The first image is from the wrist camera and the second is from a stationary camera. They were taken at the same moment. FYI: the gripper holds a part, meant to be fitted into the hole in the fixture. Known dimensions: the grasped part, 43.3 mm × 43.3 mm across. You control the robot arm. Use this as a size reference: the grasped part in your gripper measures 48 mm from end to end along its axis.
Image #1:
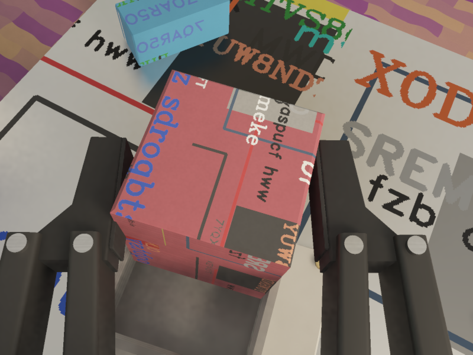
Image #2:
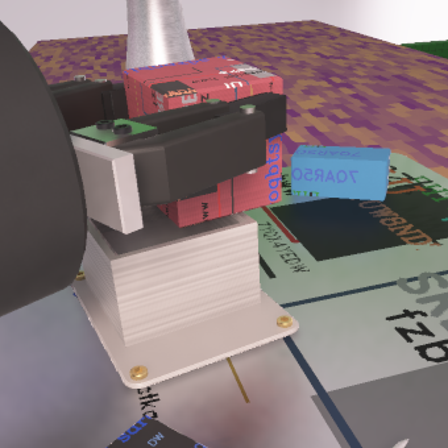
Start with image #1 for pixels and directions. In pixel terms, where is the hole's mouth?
(194, 276)
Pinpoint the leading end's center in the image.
(216, 220)
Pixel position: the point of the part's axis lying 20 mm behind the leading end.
(219, 199)
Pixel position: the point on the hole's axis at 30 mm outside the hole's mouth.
(188, 253)
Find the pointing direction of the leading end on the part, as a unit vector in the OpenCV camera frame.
[-0.09, 0.41, 0.91]
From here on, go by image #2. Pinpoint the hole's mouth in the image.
(159, 214)
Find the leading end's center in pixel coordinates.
(206, 195)
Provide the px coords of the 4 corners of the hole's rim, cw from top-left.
(83, 208), (191, 184), (241, 220), (118, 252)
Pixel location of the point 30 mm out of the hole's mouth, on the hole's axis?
(150, 139)
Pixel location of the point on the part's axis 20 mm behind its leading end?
(204, 148)
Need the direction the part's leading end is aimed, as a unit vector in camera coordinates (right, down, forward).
[0.02, 0.86, 0.51]
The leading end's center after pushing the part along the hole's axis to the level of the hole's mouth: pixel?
(207, 203)
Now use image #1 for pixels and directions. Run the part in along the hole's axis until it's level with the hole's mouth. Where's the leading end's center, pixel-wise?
(216, 223)
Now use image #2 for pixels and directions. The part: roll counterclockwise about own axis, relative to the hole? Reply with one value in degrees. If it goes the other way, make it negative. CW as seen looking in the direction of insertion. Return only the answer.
1
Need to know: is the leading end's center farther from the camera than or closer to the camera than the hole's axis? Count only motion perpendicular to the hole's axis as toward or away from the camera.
Farther
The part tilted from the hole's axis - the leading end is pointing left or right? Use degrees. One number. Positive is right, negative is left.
-1
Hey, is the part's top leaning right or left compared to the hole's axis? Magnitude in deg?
1° right
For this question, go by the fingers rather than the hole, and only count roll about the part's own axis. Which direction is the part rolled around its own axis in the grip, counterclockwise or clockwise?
Clockwise
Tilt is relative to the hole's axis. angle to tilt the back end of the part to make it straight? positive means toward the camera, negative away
-3°
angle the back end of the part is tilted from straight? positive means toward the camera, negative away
+3°
